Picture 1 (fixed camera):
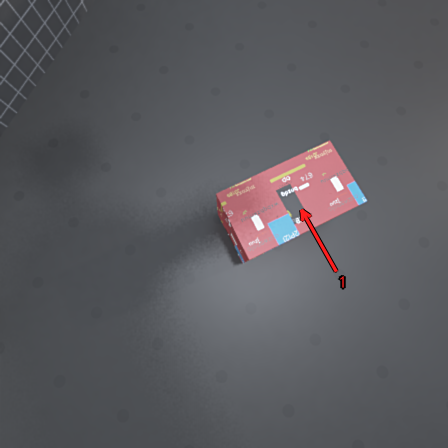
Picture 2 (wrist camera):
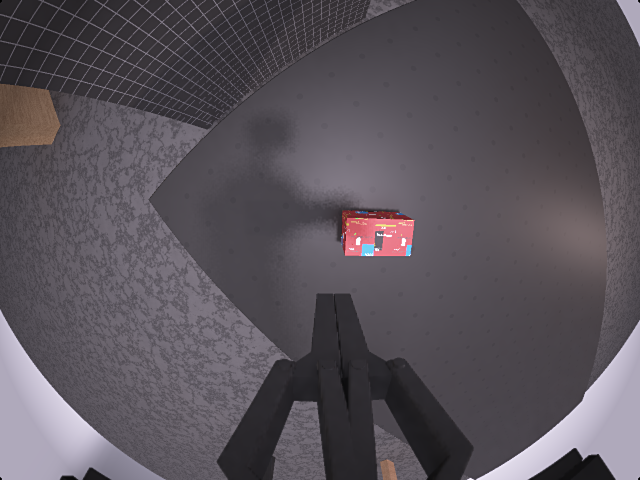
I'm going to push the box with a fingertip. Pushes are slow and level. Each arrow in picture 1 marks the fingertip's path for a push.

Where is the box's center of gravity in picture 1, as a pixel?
(281, 208)
